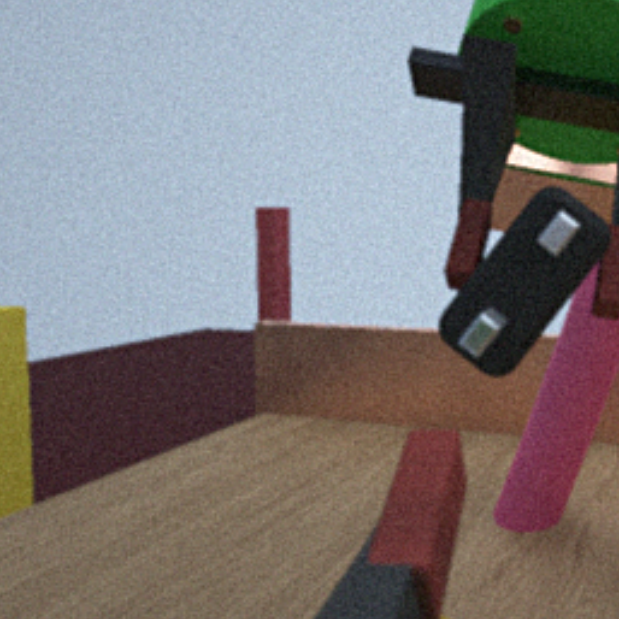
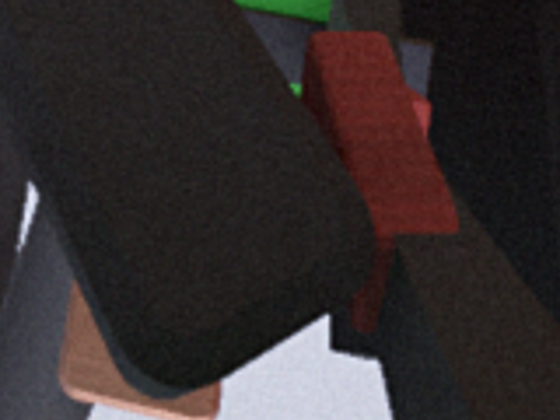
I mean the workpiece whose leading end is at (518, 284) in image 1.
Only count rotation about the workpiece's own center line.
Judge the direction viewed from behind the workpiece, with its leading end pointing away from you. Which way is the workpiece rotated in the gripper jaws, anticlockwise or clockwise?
Anticlockwise
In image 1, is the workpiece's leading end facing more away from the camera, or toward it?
Toward
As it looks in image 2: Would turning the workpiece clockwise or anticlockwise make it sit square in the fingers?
Clockwise
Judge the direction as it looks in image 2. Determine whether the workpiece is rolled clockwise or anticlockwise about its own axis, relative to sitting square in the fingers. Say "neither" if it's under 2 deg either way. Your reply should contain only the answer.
Anticlockwise
